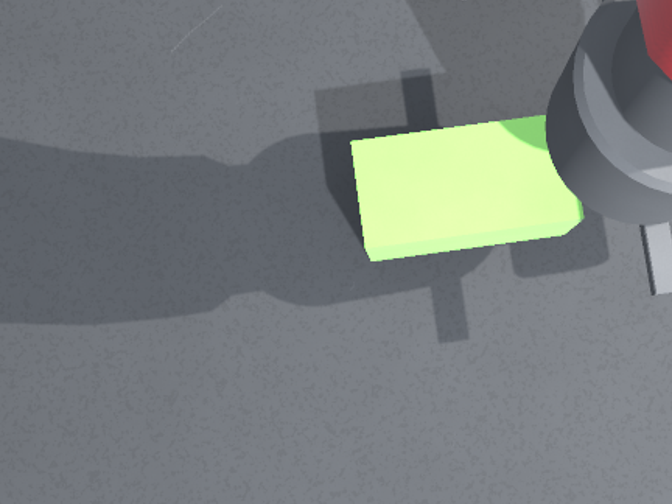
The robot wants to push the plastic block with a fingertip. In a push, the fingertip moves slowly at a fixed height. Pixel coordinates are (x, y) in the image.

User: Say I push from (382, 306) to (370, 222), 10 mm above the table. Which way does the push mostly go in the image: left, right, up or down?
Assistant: up

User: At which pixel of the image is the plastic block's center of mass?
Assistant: (463, 190)

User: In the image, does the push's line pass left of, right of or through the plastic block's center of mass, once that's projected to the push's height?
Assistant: Left of it

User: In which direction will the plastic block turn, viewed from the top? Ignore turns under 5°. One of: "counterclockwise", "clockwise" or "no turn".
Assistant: clockwise
